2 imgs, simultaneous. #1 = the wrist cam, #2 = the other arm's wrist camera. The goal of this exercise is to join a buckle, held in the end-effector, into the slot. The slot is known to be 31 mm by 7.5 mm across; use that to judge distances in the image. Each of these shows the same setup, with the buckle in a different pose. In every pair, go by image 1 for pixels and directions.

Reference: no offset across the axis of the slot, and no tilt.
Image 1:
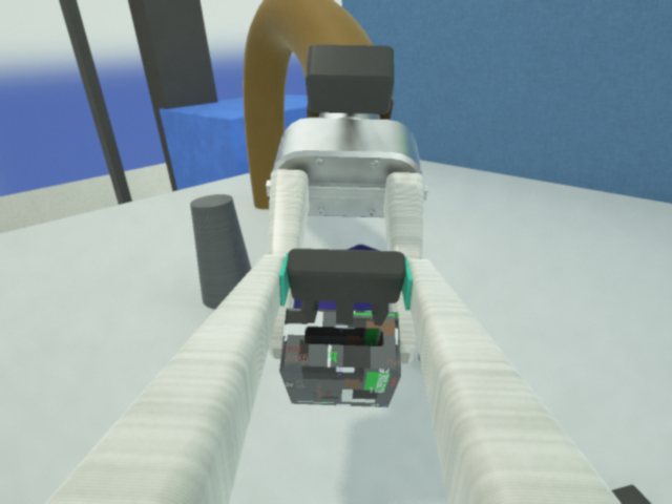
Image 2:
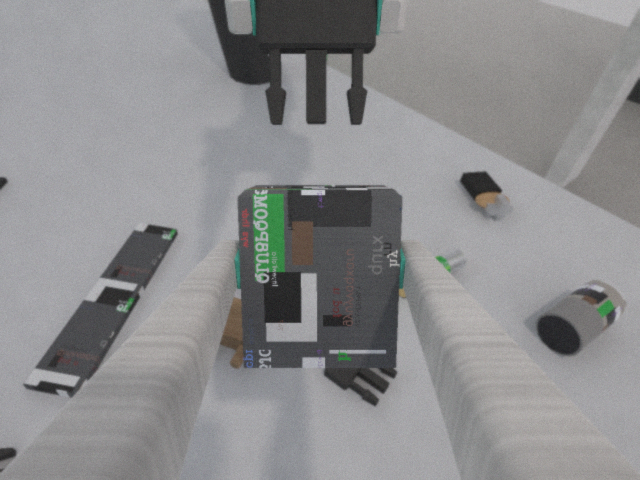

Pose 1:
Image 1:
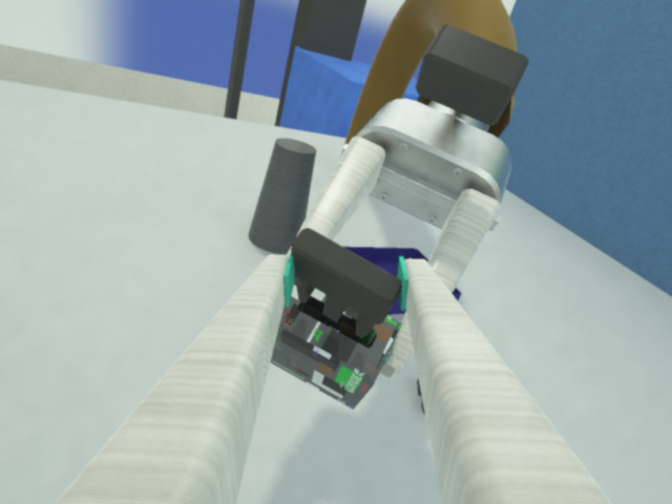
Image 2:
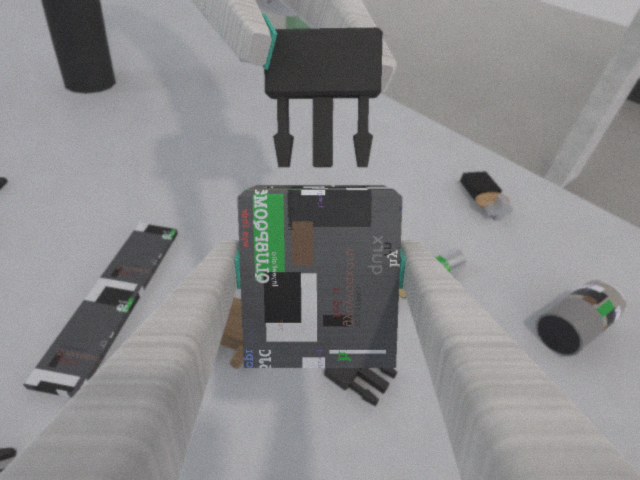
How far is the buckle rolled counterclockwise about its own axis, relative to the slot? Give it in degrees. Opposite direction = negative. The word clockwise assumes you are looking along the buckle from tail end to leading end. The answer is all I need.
-3

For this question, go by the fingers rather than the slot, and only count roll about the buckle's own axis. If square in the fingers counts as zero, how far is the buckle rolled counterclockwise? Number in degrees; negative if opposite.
-28

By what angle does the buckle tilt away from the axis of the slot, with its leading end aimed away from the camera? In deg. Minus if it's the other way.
0

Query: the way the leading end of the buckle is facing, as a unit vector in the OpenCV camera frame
[-0.10, 0.48, 0.87]

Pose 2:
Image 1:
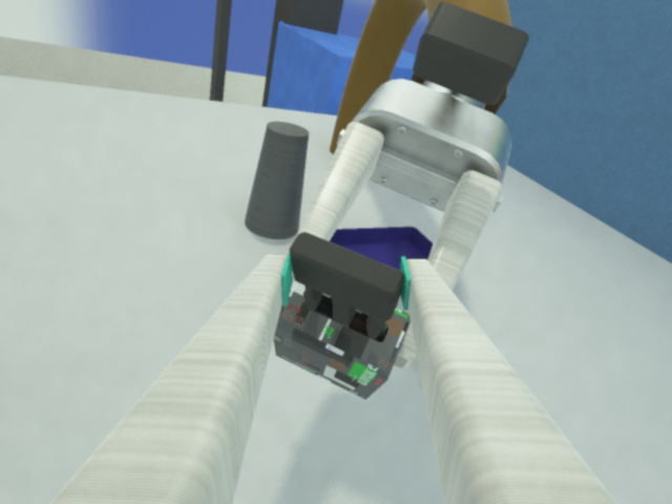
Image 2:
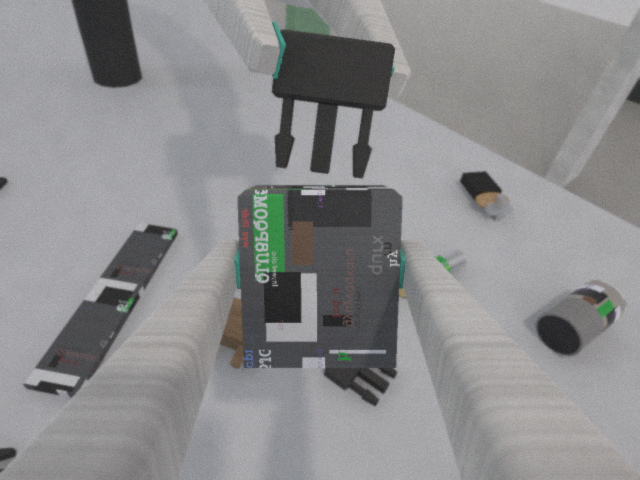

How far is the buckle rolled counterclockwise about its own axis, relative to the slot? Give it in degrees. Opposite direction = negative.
-2

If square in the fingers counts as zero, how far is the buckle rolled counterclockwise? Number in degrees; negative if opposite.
-24

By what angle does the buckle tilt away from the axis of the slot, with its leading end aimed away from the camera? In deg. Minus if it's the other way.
-4

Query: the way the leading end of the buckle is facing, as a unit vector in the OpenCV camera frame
[0.00, 0.53, 0.85]

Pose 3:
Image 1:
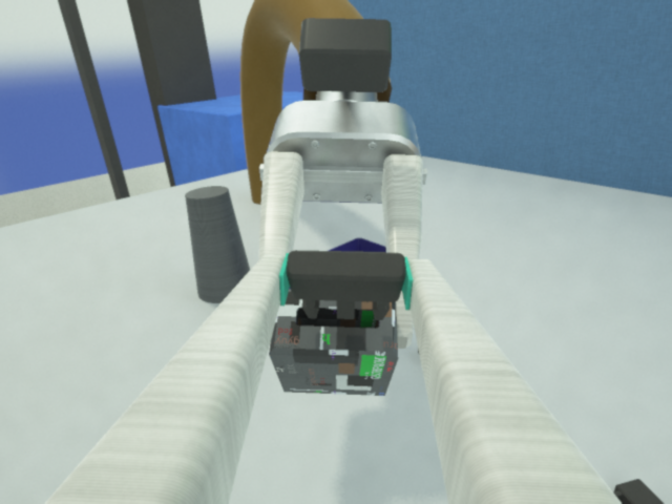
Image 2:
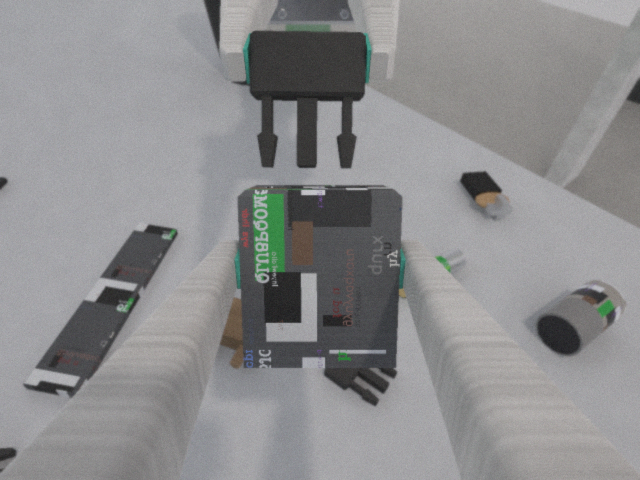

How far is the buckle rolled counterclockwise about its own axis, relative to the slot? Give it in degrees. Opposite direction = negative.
0

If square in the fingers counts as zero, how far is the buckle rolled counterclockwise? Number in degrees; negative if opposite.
0

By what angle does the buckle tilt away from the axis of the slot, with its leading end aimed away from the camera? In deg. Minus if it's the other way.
4

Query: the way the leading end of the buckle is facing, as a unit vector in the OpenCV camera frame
[0.02, 0.47, 0.88]

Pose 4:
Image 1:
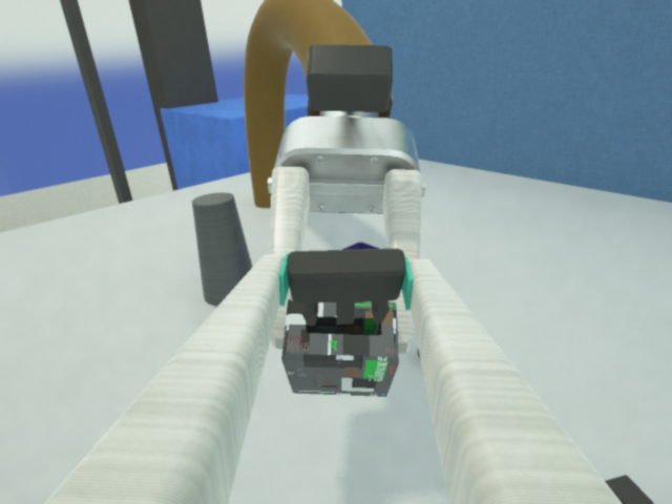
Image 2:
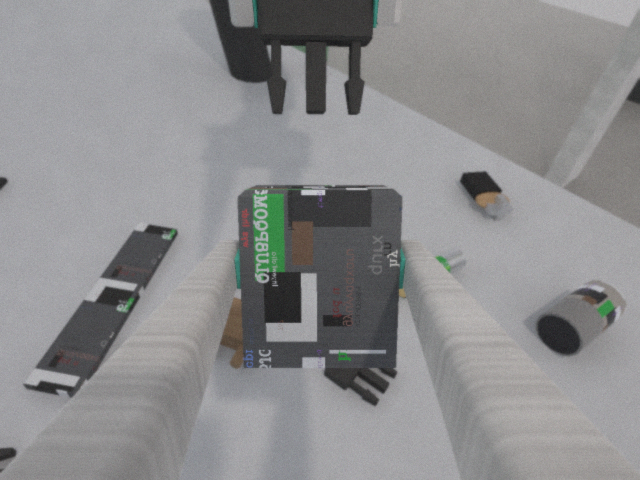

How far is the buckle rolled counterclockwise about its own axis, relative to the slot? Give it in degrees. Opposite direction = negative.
4

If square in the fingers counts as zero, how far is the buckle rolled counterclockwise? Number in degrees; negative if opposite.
4

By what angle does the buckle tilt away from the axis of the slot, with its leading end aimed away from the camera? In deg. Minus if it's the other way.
0

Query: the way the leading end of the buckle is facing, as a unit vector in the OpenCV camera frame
[0.00, 0.53, 0.85]

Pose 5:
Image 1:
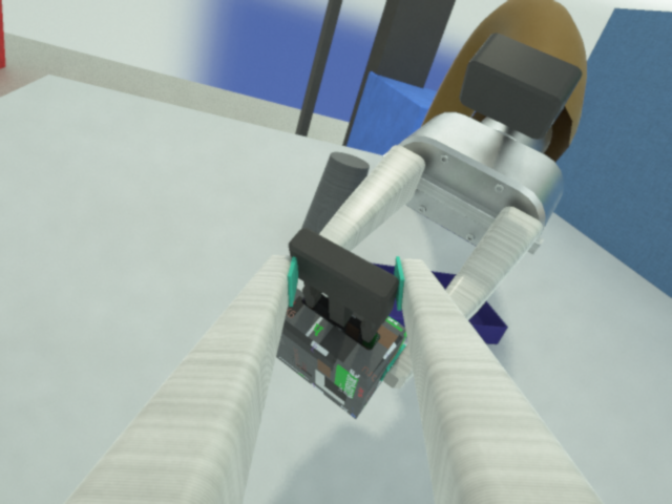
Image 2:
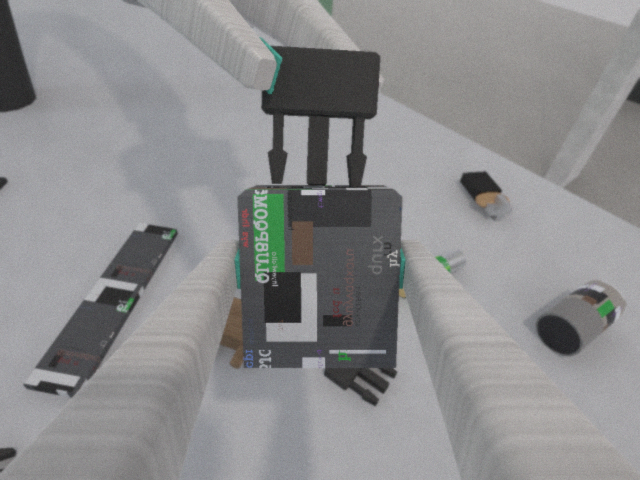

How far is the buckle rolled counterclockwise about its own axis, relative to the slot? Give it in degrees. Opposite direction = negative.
3

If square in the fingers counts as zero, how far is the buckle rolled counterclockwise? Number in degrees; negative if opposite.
-31

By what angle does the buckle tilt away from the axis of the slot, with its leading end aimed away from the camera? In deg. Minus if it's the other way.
-1

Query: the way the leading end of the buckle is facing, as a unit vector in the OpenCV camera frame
[0.00, 0.53, 0.85]
